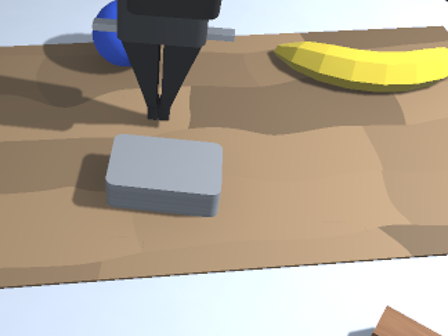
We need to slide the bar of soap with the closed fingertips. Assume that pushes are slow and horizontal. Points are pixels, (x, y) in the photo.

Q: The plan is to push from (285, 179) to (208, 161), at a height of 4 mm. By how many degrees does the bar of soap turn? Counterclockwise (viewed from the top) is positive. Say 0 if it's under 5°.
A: 13
